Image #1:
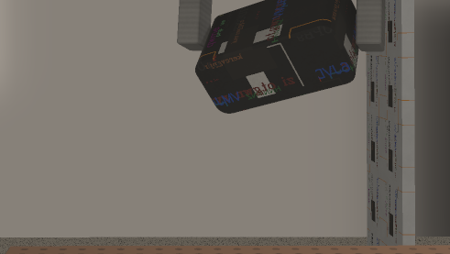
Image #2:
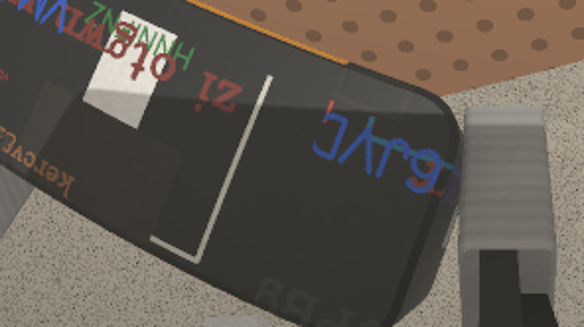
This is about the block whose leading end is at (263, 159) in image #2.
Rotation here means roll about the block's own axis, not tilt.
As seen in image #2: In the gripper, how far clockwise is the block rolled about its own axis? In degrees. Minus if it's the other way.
19

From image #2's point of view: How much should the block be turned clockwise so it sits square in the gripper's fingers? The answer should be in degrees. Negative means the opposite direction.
-19

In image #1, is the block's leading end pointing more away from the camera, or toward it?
toward
